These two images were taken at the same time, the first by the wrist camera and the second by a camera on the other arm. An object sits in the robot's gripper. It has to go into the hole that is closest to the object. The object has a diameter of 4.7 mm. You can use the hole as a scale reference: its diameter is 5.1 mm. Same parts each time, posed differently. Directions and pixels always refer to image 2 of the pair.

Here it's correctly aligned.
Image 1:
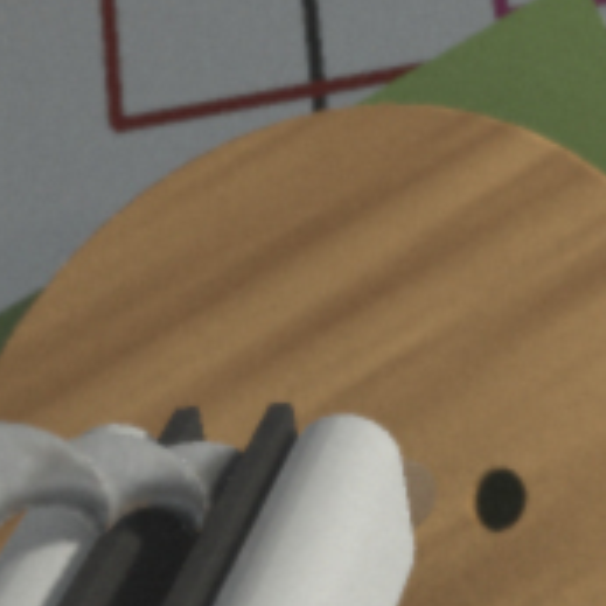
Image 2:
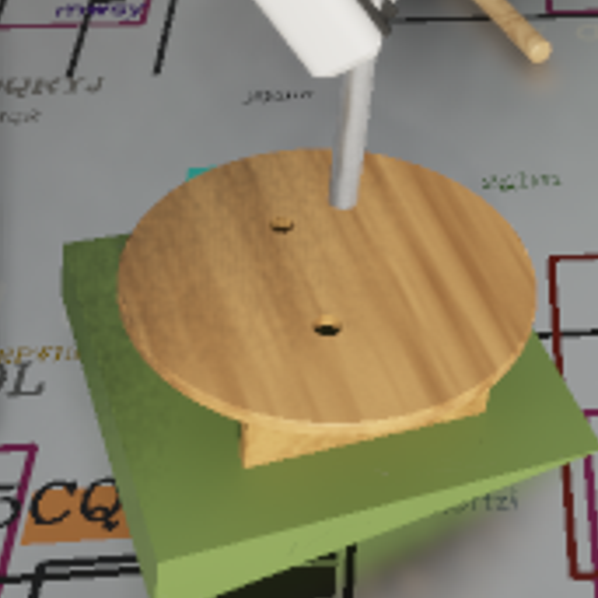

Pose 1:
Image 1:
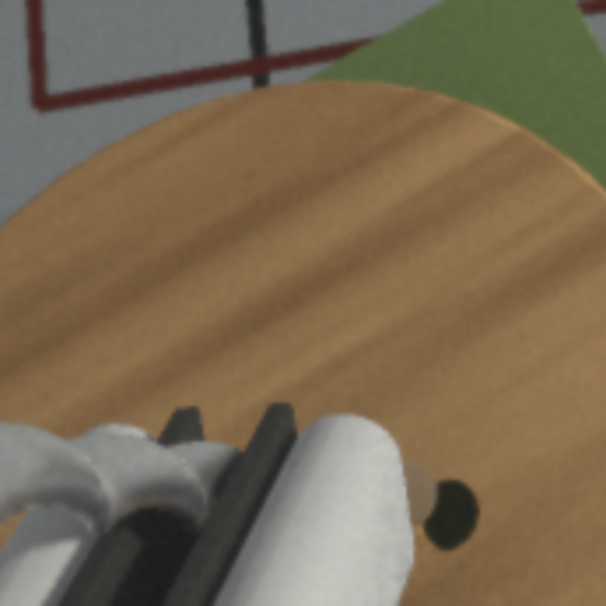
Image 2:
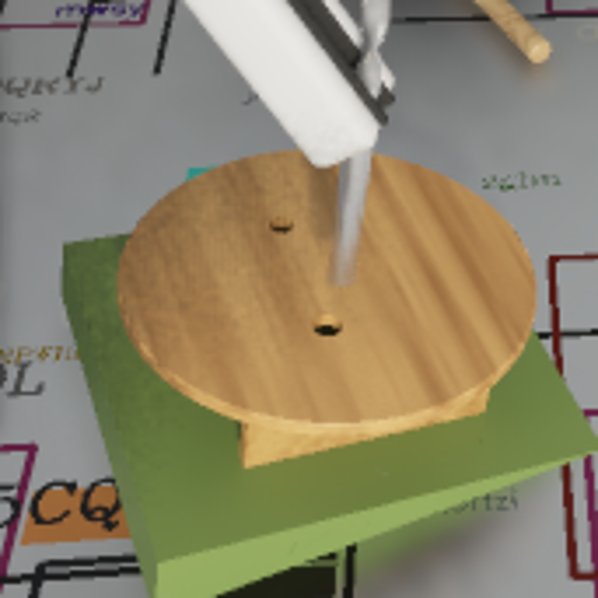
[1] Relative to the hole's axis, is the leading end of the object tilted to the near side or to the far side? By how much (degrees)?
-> 0 deg
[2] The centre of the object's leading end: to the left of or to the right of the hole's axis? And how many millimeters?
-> Right, 1.3 mm
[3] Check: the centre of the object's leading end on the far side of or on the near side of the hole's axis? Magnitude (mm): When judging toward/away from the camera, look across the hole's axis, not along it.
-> Far side, 0.2 mm

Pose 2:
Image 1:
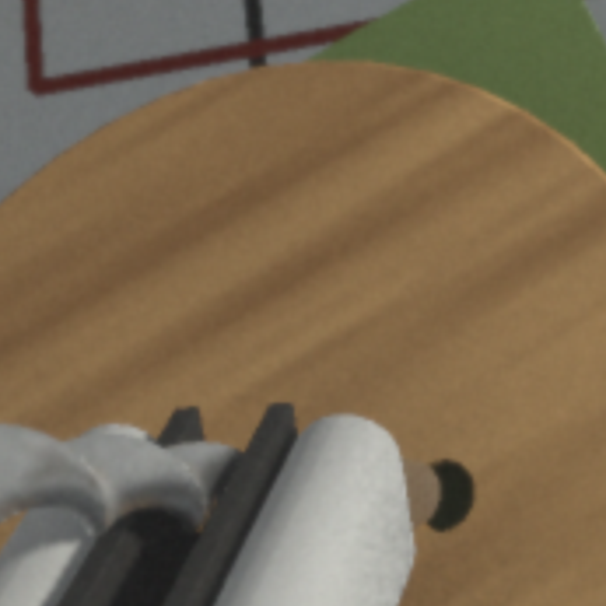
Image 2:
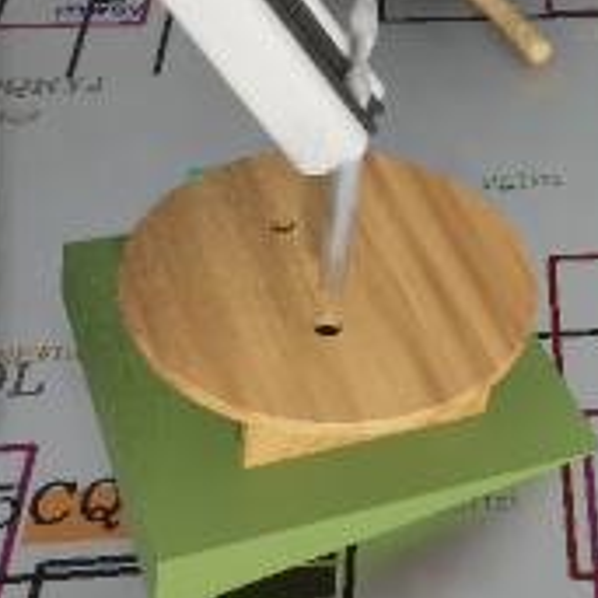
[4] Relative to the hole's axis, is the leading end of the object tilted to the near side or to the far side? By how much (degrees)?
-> 0 deg
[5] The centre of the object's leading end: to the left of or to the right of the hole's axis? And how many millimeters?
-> Left, 0.1 mm
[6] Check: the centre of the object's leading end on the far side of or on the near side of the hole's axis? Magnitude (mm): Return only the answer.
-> Far side, 0.1 mm

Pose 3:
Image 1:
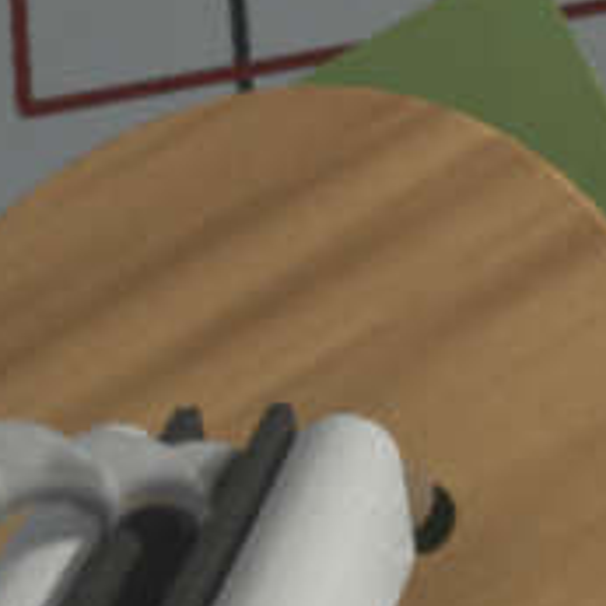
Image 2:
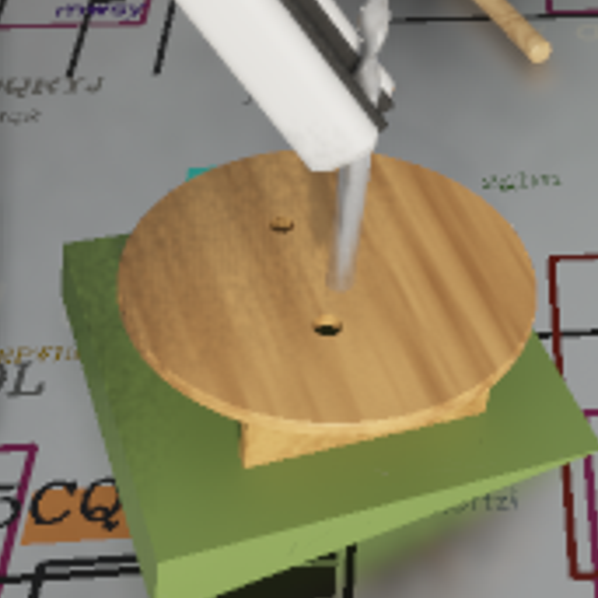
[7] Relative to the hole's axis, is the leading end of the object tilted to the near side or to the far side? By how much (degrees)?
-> 0 deg
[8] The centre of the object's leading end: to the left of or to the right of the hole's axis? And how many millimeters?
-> Right, 1.1 mm
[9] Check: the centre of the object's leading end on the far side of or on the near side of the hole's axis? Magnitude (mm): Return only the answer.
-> Near side, 1.6 mm
